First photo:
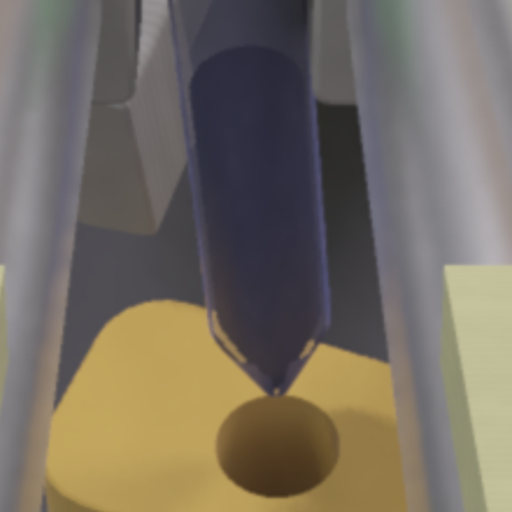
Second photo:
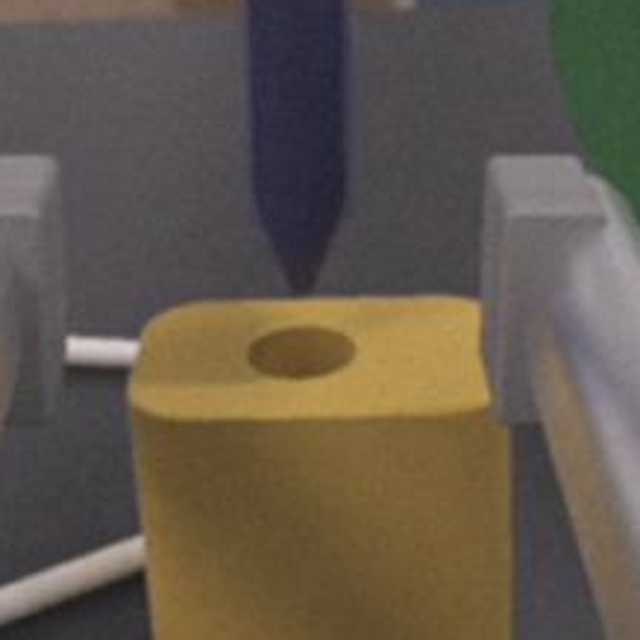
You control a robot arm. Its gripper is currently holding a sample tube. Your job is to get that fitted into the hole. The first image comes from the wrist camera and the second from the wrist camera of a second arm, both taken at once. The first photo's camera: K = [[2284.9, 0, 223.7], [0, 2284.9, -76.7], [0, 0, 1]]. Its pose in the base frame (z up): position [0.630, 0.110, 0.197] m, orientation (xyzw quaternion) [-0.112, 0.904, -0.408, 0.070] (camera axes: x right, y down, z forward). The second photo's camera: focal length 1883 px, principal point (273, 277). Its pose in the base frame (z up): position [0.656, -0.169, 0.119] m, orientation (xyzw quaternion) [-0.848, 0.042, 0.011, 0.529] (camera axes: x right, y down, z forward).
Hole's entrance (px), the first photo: (277, 445)
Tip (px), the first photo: (276, 384)
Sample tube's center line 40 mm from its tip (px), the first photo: (243, 53)
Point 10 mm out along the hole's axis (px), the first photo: (275, 374)
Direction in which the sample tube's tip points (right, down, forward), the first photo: [0.08, 0.75, 0.66]
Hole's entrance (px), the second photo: (301, 352)
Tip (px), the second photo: (301, 295)
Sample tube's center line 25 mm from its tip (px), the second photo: (296, 45)
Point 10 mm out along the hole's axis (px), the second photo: (295, 260)
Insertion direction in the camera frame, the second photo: [0.06, 0.90, 0.44]
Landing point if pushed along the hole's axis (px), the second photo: (305, 358)
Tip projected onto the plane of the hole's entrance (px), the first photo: (277, 433)

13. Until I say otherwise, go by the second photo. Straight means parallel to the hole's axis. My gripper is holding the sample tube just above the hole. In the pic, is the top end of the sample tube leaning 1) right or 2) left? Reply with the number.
1

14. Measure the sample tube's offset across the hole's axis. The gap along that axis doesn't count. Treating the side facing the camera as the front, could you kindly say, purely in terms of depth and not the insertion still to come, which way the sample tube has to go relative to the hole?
Toward the back

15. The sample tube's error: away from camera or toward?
Toward the camera.

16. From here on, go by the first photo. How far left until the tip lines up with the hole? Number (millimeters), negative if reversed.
0.0
